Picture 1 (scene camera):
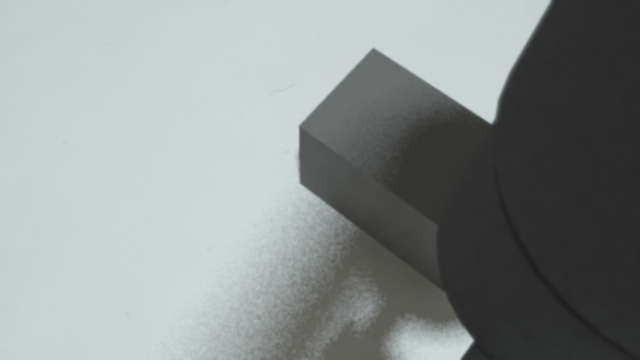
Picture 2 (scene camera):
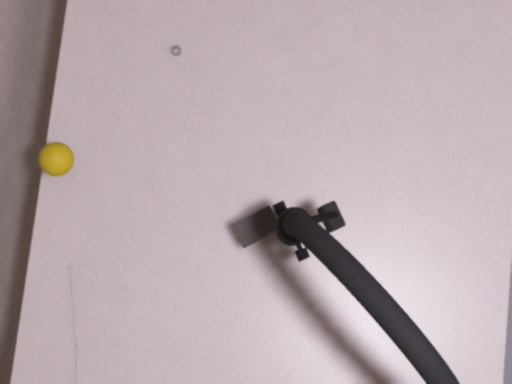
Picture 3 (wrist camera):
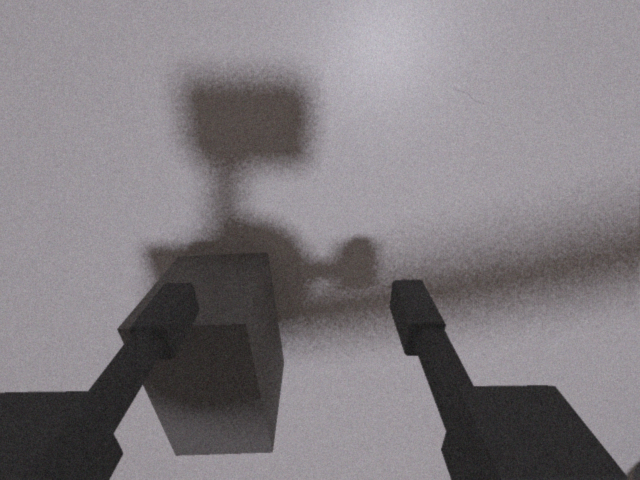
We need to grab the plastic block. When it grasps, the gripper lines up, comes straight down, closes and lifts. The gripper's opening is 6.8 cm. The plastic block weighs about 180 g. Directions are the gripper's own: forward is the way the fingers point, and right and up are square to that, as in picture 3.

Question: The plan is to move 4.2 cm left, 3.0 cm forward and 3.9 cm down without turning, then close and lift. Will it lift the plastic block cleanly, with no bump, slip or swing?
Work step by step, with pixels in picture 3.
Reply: Open fingertips: [151, 324] and [287, 322]
Their height above the table: 2.0 cm
Way in: clear.
The fingers overlap it by 3.3 cm from their tips.
Width at the pads: 4.6 cm
Once gripped, the pads press on it head-on.
Weight: about 180 g
Center of mass: [223, 350], 1.1 cm horizontally from the middle of where it's gripped
The pads can hold that.
Answer: Yes

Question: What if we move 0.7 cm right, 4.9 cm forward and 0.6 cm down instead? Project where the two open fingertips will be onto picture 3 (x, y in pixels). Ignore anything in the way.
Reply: [248, 246] and [383, 244]

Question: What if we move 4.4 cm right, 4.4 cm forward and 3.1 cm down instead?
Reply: [321, 292] and [450, 290]

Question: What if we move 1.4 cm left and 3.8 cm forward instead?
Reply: [197, 247] and [343, 245]

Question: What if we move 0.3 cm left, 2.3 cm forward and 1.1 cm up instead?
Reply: [205, 240] and [373, 238]

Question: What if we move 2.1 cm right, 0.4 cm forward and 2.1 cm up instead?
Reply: [252, 237] and [457, 234]

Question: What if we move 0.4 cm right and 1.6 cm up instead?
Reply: [201, 259] and [408, 255]

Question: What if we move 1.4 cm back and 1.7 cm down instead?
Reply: [192, 366] and [394, 363]

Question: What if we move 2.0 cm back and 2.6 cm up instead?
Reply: [148, 265] and [416, 261]
